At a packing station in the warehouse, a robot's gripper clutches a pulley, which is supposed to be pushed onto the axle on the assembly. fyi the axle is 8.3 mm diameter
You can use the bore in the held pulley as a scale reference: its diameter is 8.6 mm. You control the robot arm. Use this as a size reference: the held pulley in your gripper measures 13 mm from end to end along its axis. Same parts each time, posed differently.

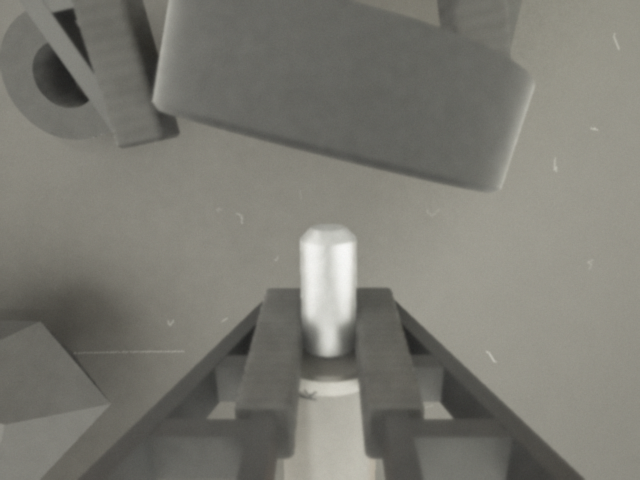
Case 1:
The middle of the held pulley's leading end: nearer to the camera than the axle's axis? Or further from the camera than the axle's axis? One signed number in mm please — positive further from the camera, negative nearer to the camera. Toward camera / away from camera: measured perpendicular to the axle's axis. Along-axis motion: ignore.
0.0
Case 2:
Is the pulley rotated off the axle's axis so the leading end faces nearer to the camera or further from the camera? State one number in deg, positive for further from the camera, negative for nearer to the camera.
-2
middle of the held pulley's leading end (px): (327, 150)
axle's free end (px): (328, 227)
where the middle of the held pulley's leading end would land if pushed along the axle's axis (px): (328, 227)

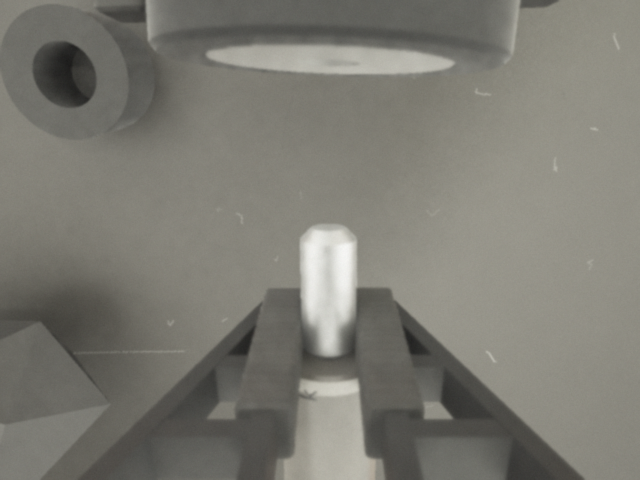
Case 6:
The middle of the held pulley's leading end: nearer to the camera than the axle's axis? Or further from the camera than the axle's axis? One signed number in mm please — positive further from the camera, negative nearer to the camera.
+2.1
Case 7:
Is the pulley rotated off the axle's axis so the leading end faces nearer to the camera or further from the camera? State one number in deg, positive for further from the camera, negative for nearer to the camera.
0
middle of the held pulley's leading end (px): (329, 63)
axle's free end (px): (328, 227)
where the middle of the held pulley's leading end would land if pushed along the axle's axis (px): (330, 224)

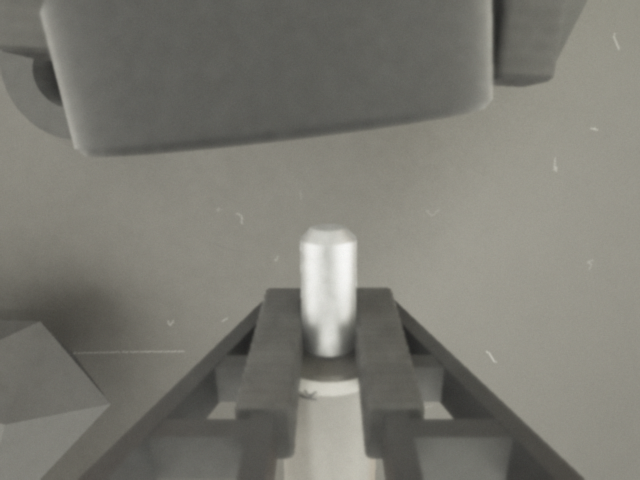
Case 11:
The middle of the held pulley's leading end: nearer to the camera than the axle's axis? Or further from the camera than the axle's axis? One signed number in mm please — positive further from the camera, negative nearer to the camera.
-7.7
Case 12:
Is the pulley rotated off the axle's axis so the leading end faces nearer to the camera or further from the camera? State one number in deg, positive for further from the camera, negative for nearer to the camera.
+2
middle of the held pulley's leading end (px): (287, 127)
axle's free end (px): (328, 227)
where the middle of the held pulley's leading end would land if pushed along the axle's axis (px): (290, 241)

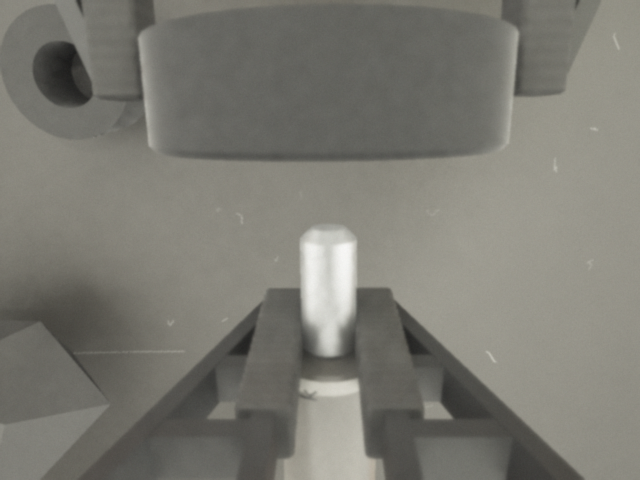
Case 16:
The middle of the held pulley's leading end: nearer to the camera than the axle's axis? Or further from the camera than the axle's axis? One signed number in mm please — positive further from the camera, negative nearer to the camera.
0.0
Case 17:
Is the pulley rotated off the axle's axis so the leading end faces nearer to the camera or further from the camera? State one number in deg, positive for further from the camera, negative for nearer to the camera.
0
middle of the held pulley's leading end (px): (327, 147)
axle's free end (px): (328, 227)
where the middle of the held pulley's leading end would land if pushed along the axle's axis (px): (328, 227)

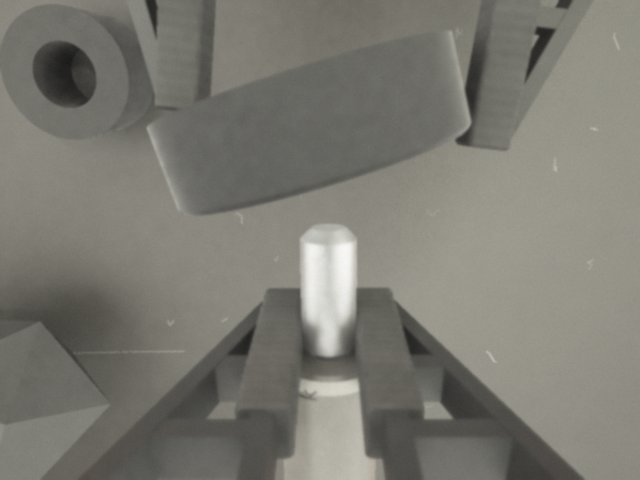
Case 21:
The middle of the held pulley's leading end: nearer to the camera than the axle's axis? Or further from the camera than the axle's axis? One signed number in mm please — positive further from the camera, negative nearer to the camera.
+9.6
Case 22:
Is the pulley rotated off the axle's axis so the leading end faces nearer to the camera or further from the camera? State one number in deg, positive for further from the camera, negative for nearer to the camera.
0
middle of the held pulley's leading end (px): (322, 167)
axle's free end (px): (328, 227)
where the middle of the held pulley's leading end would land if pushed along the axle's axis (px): (323, 214)

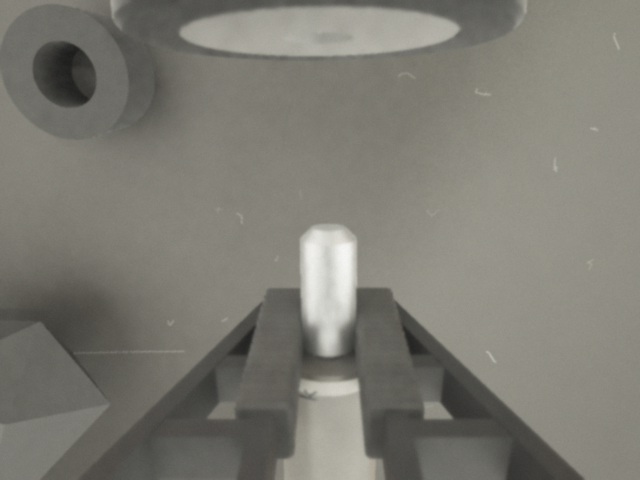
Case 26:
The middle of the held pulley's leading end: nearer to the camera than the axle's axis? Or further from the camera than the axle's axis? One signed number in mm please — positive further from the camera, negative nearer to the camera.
-4.2
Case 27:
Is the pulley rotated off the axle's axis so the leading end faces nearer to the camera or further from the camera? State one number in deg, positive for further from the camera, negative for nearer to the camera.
0
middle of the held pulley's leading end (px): (319, 38)
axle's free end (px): (328, 227)
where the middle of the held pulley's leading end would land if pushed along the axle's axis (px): (320, 234)

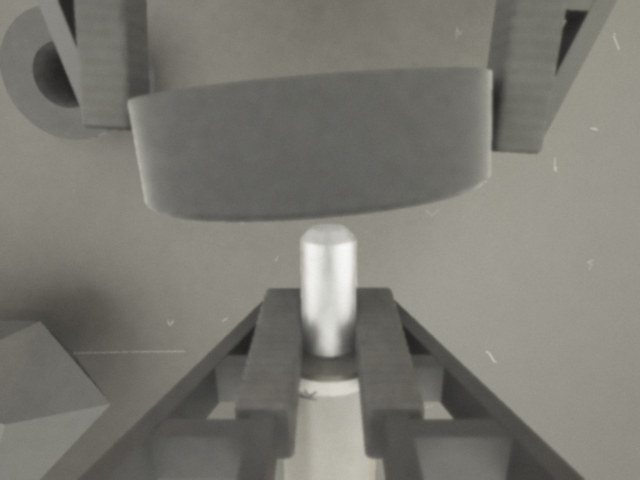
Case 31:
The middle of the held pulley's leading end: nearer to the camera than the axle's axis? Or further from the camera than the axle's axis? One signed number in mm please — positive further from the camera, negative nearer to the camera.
+0.8
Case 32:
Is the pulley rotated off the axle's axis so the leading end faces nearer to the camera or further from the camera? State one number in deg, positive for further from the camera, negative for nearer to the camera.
0
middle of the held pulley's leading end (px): (317, 186)
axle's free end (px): (328, 227)
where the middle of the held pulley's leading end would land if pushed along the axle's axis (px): (318, 226)

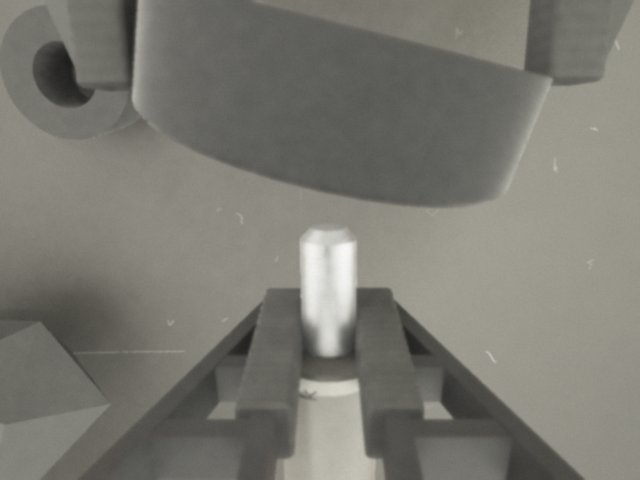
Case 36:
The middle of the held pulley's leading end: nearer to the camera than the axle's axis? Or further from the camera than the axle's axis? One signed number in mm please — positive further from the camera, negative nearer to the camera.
-4.0
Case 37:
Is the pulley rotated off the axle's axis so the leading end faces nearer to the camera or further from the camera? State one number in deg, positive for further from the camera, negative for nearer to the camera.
+10
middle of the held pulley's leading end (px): (325, 137)
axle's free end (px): (328, 227)
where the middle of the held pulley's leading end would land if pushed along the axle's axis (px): (325, 233)
